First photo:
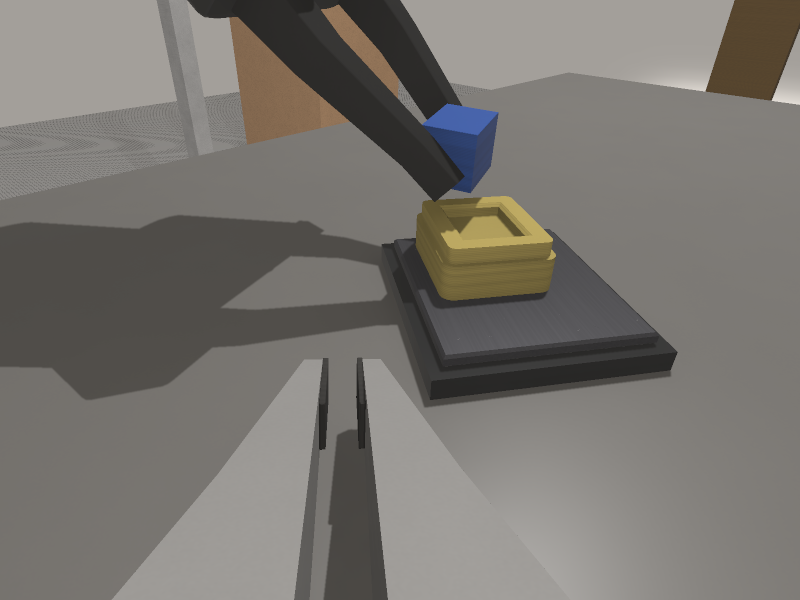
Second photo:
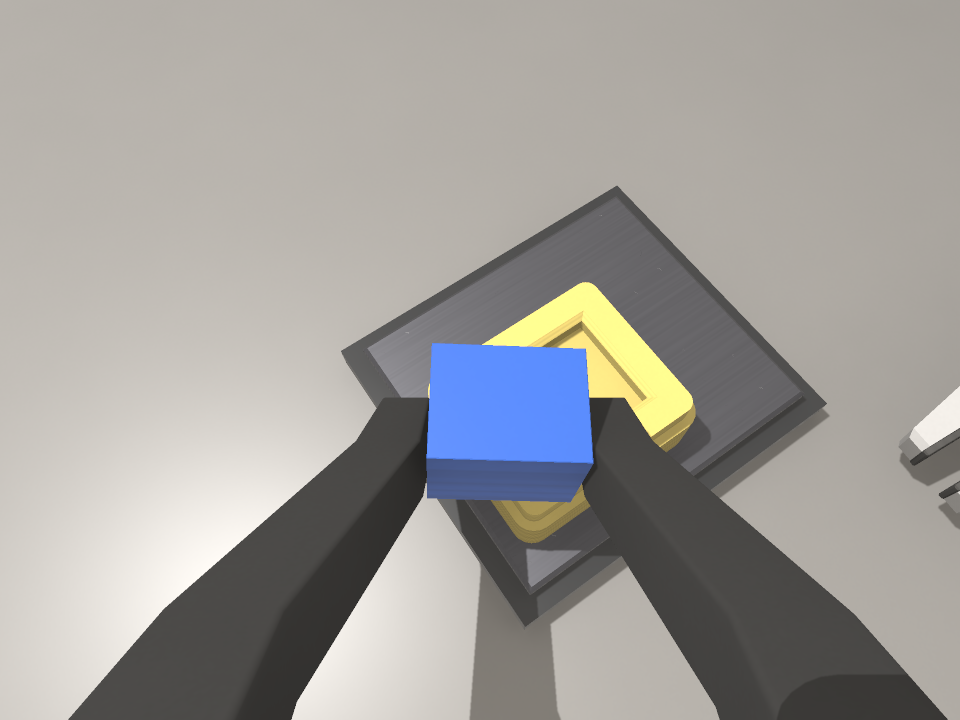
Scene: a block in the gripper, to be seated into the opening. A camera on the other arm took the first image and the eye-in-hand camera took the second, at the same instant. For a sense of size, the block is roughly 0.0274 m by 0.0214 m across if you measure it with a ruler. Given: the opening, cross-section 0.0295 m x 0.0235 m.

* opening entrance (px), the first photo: [483, 219]
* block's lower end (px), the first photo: [455, 174]
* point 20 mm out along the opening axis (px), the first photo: [489, 168]
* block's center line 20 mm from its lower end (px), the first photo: [460, 124]
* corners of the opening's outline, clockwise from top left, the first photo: [443, 206], [498, 203], [527, 234], [465, 238]
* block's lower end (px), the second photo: [499, 447]
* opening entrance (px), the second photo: [562, 390]
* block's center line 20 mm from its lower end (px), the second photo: [508, 406]
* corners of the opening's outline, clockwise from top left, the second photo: [476, 385], [582, 317], [648, 395], [539, 469]
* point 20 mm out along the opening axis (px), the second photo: [569, 351]
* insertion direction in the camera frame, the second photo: [0.03, 0.42, 0.91]
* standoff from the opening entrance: 11 mm
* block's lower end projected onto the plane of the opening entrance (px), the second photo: [499, 463]
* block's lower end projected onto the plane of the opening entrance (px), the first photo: [453, 200]
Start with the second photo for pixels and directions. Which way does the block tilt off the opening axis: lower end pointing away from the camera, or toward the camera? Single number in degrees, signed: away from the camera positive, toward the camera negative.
-3.4
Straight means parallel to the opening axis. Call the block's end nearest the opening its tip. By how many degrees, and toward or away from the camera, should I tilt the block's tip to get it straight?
3.4 degrees, away from the camera.
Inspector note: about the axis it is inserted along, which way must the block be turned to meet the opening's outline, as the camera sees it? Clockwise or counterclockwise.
counterclockwise
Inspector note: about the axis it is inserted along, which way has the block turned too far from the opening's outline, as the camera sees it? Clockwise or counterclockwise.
clockwise
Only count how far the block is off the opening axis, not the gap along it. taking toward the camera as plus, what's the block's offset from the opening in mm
+18 mm
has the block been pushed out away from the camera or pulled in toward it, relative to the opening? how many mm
pulled in toward the camera, 18 mm
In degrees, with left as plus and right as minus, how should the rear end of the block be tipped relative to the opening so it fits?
+4.7°
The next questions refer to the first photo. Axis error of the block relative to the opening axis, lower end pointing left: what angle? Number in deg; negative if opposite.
1.4
